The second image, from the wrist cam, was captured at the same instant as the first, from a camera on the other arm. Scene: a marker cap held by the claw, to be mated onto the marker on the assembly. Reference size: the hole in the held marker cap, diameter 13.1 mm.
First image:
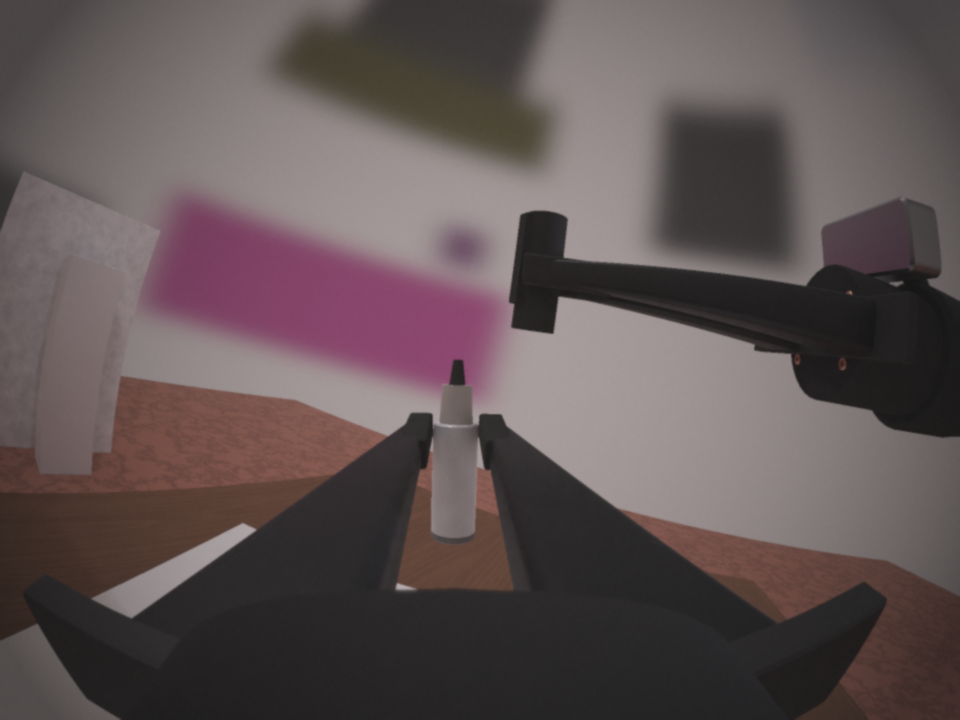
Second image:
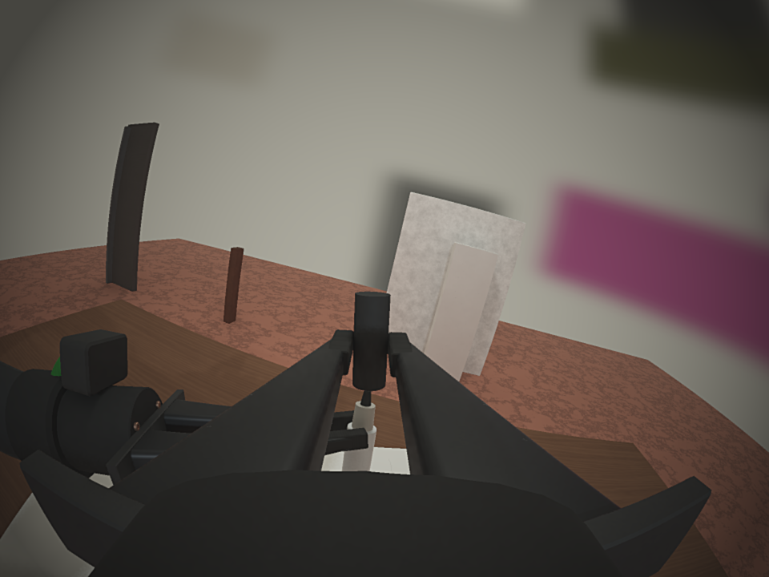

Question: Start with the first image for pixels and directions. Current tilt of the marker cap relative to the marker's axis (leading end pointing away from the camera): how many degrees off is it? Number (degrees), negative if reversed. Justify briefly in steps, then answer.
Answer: Leading end at (532, 331)
30 mm back along its center line: (542, 250)
If it were straight, that would be at (533, 252)
The difference has a component of 3.2 px towards the camera
At about 0.88 px/mm, that's 3.2 / 0.88 = 3.6 mm
Its back end leans asin(3.6 / 30) = 7° that way, so its leading end points away from the camera
=> 7

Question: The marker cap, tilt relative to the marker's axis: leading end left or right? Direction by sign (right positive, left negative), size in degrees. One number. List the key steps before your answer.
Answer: Leading end at (532, 331)
30 mm back along its center line: (542, 250)
If it were straight, that would be at (533, 252)
The difference has a component of 8.5 px right
At about 2.67 px/mm, that's 8.5 / 2.67 = 3.2 mm
Its back end leans asin(3.2 / 30) = 6° that way, so its leading end points left
=> -6

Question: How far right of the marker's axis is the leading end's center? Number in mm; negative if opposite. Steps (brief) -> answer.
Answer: Leading end at (532, 331), marker at (458, 359)
Gap along the axis ≈ 11.2 mm
Pushed straight on, it lands at (531, 361)
Its miss has a component of 73.3 px right
Scale that way ≈ 2.71 px/mm
Offset = 73.3 / 2.71 = 27.0 mm
=> 27.0

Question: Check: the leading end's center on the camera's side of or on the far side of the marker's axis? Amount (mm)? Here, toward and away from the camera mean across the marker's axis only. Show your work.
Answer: The first image: leading end at (532, 331), marker at (458, 359)
The second image: leading end at (368, 384), marker at (367, 389)
Let g be the gap along the axis, d the offset away from the first image's camera, and s the offset to the right in the first image
s ≈ 27.0 mm
In the first image it looks 11.5 mm out along the axis: 1.0 g - 0.05 d = 11.5
In the second image it looks 0.2 mm across the axis (right is positive): 0.98 d + 0.19 s = 0.2
Solving: g = 11.2 mm, d = -5.0 mm
=> 5.0 mm to the camera's side
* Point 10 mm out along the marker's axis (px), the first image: (459, 333)
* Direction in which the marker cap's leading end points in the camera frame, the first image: [-0.14, 0.99, 0.10]
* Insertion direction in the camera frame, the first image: [-0.04, 1.00, -0.03]
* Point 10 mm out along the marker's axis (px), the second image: (370, 372)
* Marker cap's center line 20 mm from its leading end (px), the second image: (370, 344)
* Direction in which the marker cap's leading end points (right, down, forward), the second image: [-0.05, 0.99, 0.14]
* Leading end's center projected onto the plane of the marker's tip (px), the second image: (365, 406)

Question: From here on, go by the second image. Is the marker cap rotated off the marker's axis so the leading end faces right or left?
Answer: Right
